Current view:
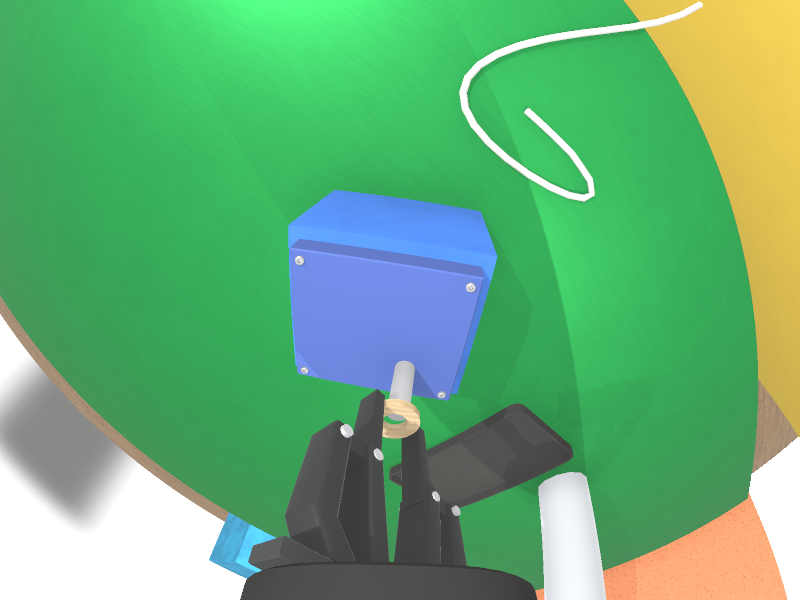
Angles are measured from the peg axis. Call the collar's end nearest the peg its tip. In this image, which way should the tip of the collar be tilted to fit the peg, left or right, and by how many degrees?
Right, 5 degrees
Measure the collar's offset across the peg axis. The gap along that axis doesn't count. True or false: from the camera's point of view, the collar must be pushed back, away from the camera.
True
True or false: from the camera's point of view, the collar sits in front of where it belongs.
True
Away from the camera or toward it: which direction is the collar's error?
Toward the camera.
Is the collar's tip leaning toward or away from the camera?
It's leaning away from the camera.
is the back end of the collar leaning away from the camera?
no
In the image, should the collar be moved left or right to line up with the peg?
Right
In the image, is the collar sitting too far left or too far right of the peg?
Left
